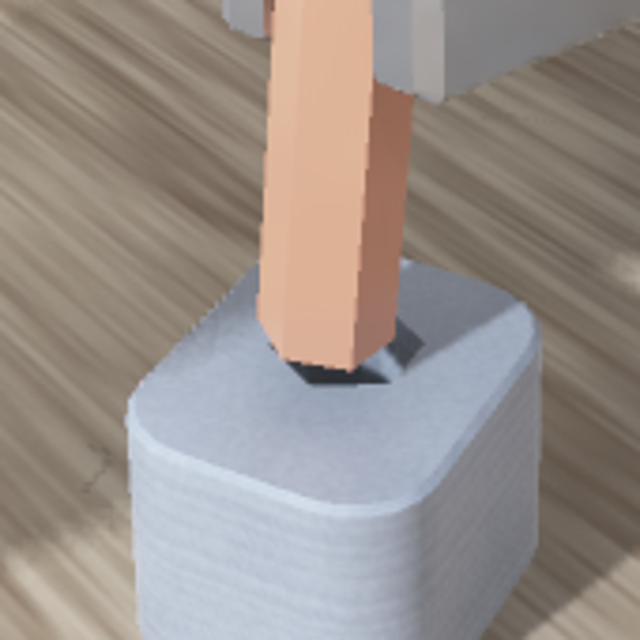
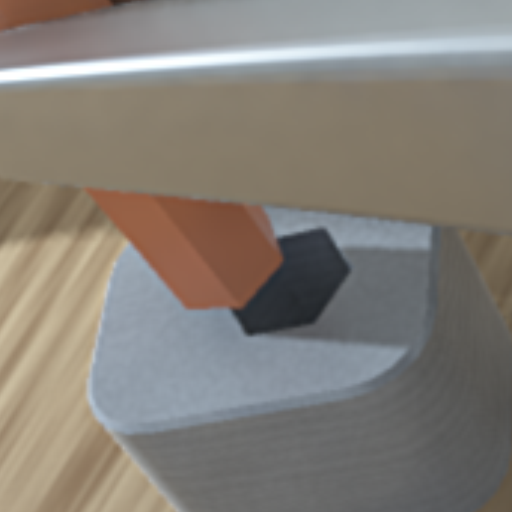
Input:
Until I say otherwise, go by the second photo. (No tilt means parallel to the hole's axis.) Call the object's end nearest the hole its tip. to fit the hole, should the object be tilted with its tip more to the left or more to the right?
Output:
left

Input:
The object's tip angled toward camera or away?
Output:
away

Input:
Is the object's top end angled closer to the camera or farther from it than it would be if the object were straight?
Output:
It's angled closer to the camera.

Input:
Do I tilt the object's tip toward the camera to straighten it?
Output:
Yes.

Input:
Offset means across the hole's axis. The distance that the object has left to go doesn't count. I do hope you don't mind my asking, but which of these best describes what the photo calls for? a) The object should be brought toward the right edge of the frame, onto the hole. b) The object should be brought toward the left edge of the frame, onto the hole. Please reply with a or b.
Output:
a

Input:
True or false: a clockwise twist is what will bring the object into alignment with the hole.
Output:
False

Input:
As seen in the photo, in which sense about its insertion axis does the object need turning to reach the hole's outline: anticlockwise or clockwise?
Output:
anticlockwise

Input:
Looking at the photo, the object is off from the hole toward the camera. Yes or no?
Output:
No

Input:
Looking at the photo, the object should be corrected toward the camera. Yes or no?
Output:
Yes
